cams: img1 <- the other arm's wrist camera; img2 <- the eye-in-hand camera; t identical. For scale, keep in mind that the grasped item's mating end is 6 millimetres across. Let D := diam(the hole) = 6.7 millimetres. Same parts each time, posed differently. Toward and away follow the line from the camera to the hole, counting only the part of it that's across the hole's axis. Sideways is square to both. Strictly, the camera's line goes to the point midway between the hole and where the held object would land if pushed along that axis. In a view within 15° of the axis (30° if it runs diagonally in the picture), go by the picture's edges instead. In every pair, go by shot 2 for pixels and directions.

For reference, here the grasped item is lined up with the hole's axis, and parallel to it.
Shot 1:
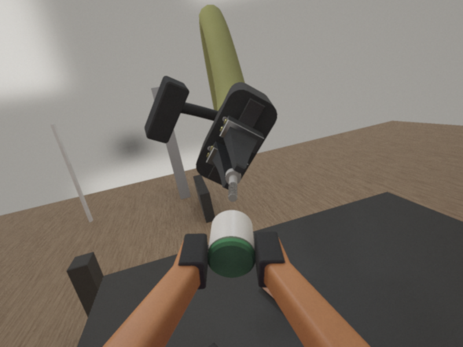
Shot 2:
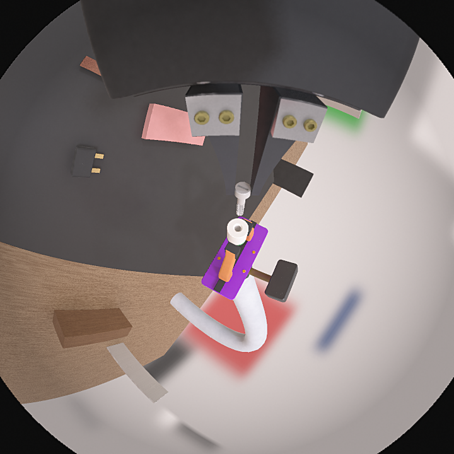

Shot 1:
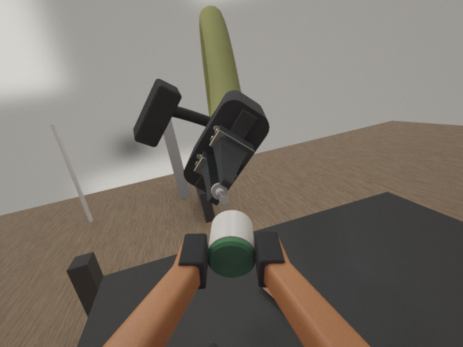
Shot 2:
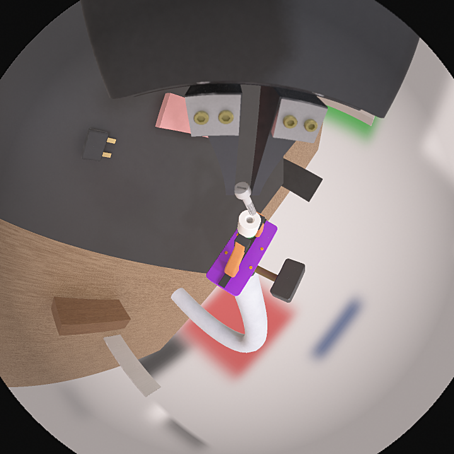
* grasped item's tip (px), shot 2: [253, 212]

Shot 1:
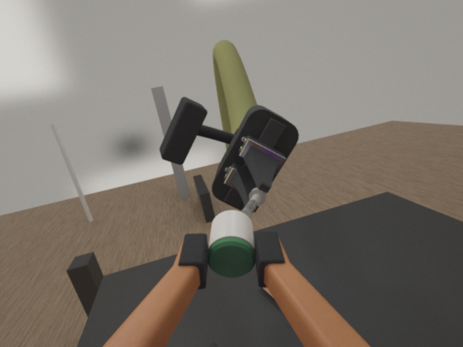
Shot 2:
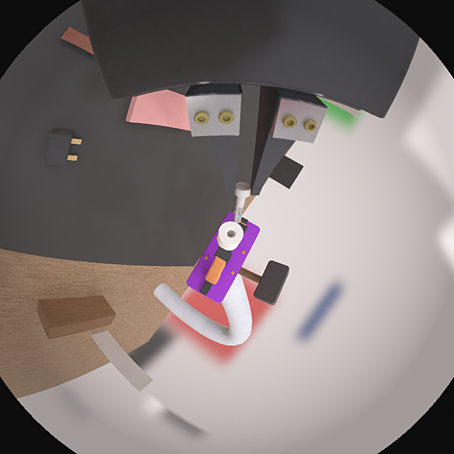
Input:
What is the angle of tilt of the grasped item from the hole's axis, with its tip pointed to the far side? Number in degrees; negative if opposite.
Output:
-19
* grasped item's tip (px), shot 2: [237, 220]
